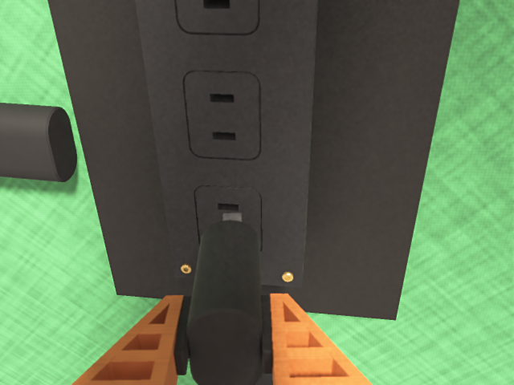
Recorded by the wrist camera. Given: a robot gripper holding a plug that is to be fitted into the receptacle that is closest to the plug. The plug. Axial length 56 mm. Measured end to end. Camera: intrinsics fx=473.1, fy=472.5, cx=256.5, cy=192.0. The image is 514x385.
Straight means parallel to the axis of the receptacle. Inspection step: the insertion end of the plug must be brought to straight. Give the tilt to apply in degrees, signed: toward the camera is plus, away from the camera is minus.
3.9°

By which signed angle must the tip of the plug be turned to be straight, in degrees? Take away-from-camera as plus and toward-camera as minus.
-3.9°

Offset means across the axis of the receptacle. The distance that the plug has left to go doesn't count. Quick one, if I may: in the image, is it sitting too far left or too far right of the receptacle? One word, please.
right

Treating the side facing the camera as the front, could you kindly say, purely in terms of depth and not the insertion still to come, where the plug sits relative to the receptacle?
Behind it

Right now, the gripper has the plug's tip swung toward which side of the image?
Left

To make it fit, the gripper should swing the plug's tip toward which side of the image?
Right
